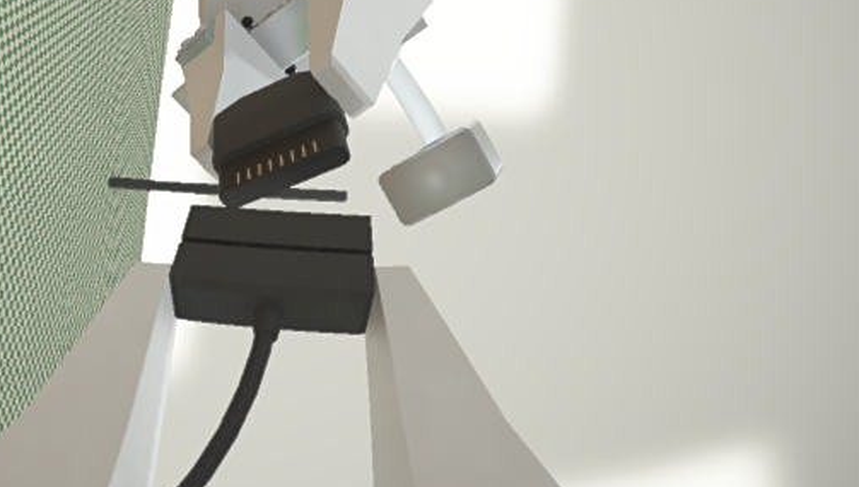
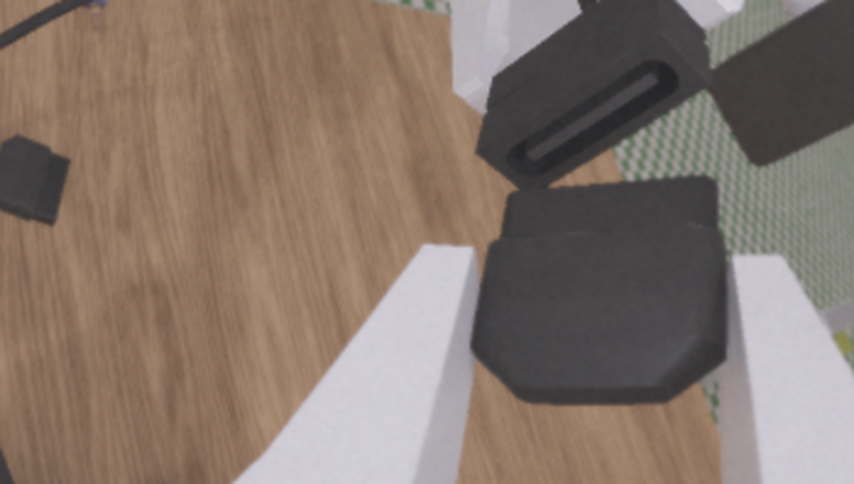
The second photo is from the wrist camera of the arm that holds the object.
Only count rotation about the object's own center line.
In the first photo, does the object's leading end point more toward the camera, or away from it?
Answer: toward
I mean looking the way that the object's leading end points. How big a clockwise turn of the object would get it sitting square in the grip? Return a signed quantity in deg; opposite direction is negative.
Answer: 15
